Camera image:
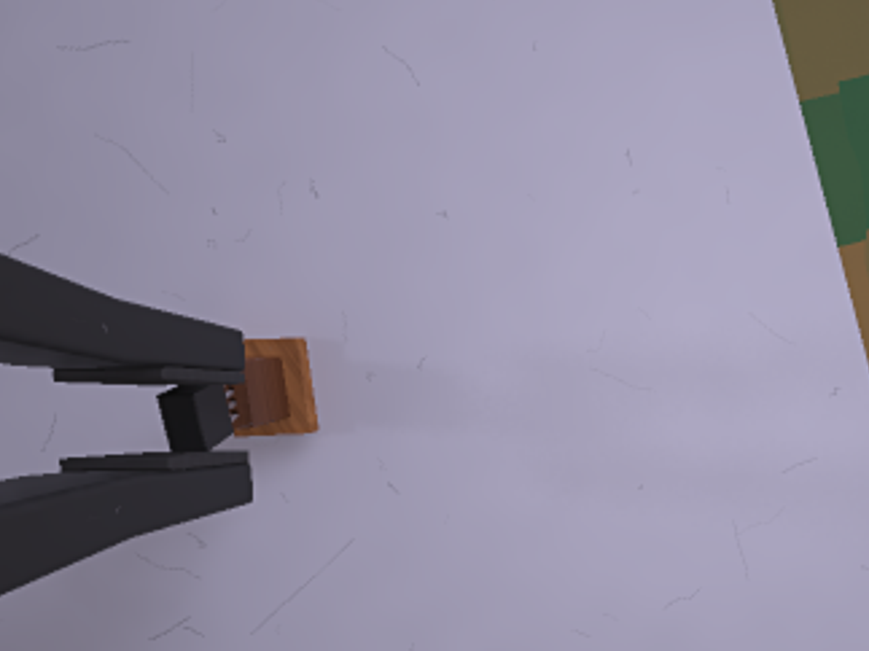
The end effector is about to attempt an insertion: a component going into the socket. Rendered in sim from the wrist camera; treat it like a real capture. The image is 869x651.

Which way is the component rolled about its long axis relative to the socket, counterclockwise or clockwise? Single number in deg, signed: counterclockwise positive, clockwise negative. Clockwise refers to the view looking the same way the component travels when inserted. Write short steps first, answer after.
Across its tip, its midline runs from [220, 378] to [229, 418]
Matched to the socket, that would run from [220, 378] to [229, 417]
So it's rolled about 1° clockwise
=> -1
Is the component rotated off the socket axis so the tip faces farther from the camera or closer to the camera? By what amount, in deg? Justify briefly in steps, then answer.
Tip at [224, 398]
10 mm back along its center line: [204, 411]
If it were straight, that would be at [195, 404]
The difference has a component of 5.8 px closer to the camera
At about 5.29 px/mm, that's 5.8 / 5.29 = 1.1 mm
Its rear end leans asin(1.1 / 10) = 6° that way, so its tip points farther from the camera
=> 6° farther
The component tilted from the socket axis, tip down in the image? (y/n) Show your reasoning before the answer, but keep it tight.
Tip at [224, 398]
10 mm back along its center line: [204, 411]
If it were straight, that would be at [195, 404]
The difference has a component of 8.5 px down in the image
At about 5.28 px/mm, that's 8.5 / 5.28 = 1.6 mm
Its rear end leans asin(1.6 / 10) = 9° that way, so its tip points up in the image
=> no
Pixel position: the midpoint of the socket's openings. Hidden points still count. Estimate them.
[224, 395]
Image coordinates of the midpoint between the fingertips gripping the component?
[198, 418]
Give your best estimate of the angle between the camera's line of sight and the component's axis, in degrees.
25
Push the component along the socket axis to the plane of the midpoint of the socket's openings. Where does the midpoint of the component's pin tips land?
[227, 398]
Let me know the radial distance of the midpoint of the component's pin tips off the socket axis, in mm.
0.8
